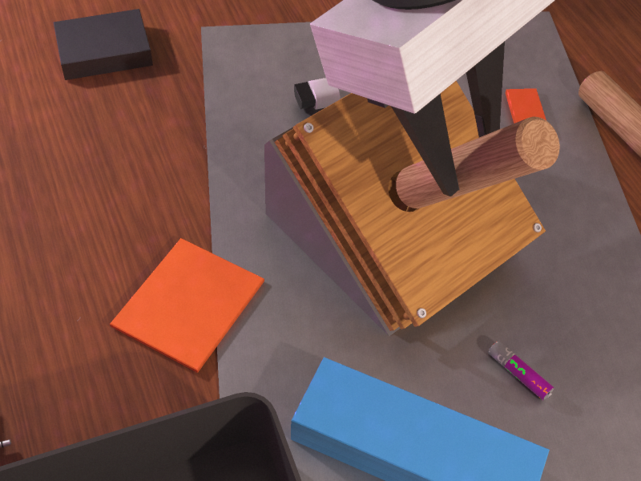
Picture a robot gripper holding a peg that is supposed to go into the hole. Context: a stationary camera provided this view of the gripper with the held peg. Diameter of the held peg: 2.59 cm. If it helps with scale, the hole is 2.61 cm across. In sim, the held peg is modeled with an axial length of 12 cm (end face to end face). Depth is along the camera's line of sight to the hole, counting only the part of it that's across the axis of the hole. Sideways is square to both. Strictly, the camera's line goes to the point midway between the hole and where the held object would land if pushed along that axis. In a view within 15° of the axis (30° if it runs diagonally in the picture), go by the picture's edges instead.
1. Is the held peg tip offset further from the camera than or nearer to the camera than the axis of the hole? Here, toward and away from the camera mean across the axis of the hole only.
Nearer
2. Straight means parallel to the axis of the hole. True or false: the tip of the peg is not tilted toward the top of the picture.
False
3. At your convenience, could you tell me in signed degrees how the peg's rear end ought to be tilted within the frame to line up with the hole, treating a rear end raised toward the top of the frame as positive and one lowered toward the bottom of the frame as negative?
+3°
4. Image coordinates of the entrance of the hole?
(407, 190)
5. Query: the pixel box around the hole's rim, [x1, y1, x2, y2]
[388, 170, 426, 211]
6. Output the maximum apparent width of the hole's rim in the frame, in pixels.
43 px
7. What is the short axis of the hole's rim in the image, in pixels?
37 px
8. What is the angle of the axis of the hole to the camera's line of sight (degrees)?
31°
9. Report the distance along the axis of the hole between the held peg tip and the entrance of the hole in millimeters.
10.2 mm
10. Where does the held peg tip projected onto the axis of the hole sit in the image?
(415, 187)
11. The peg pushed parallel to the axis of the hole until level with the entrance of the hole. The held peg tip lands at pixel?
(405, 191)
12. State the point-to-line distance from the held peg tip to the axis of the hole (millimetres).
1.5 mm
